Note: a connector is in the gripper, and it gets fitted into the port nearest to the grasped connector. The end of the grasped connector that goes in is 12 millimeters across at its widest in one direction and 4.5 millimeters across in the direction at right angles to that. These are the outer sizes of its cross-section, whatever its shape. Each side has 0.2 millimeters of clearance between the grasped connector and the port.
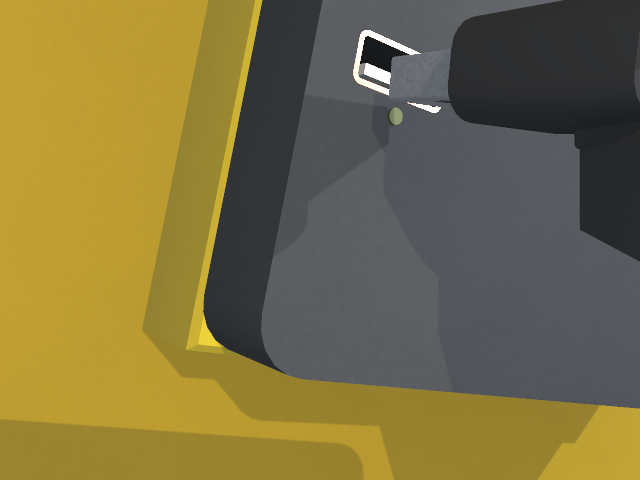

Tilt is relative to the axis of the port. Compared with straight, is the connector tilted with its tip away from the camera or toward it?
It's tilted with its tip away from the camera.
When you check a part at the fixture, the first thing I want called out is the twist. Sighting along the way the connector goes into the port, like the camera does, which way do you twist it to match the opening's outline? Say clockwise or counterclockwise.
clockwise
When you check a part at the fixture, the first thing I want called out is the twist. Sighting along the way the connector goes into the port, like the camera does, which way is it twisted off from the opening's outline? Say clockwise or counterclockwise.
counterclockwise
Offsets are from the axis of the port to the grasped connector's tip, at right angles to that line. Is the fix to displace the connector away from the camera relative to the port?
Yes
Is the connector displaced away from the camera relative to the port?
No
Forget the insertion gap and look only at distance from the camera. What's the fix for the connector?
Move it away from the camera.
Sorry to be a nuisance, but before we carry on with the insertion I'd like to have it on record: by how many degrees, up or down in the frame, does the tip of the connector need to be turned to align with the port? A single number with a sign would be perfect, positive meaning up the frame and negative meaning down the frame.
-4°
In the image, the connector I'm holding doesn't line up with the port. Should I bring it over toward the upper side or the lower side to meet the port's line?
upper
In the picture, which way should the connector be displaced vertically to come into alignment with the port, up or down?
Up
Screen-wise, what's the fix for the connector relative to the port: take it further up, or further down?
Take it further up on the screen.
